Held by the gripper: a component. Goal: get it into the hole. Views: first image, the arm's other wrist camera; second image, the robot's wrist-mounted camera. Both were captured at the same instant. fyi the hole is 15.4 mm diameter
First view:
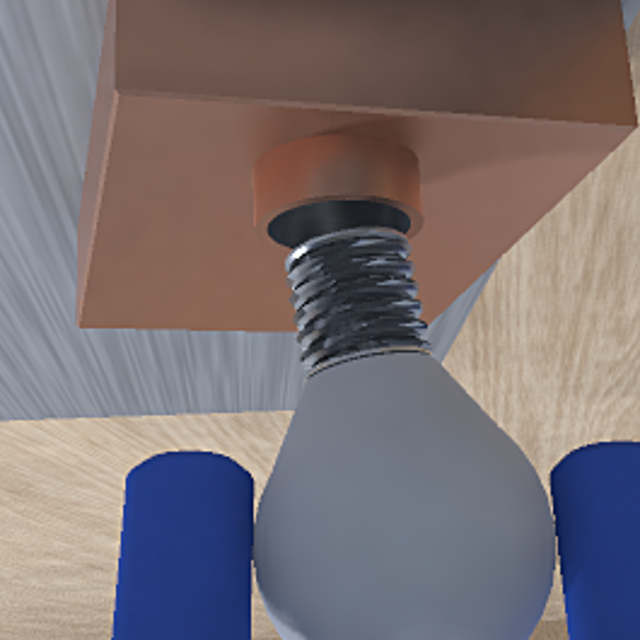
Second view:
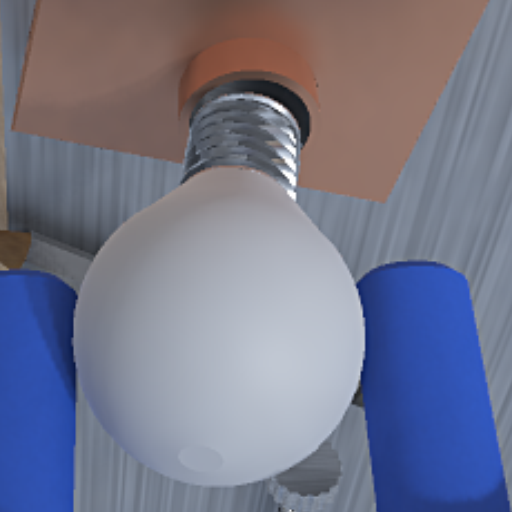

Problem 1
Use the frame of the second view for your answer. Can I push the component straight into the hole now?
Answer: Not yet. Tilt the component's tail end 8 degrees right, pivoting on its leading end. Move the component 0.5 mm right and 1.0 mm away from the camera. Then slide it straight in.
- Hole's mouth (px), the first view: (339, 227)
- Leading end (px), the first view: (345, 250)
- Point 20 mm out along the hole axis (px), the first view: (349, 411)
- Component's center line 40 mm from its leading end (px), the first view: (421, 631)
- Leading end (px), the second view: (245, 133)
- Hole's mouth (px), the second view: (249, 127)
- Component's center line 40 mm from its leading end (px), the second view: (208, 402)
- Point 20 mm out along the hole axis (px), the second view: (257, 242)
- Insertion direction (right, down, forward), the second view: [0.00, -0.64, 0.77]
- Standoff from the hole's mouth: 2.2 mm
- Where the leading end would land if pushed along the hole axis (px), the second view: (245, 121)
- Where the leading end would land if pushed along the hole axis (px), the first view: (344, 230)
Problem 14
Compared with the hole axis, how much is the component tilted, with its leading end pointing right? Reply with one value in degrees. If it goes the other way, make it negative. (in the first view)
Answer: -7
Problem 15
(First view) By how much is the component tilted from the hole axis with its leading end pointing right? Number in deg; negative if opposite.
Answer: -7
